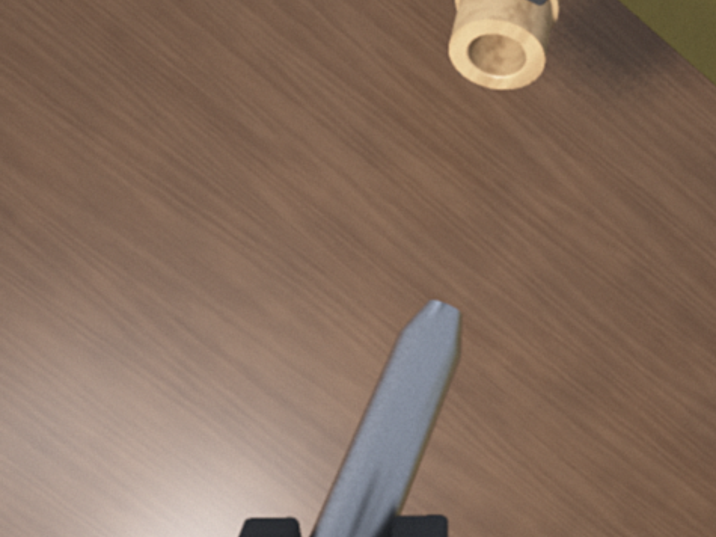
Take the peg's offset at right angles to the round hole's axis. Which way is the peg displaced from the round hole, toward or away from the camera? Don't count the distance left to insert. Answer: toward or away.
toward
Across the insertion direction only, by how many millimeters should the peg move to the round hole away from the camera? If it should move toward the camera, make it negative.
+1.8 mm
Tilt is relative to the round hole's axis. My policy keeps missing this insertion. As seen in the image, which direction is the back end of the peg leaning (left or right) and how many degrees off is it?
Left, 11 degrees
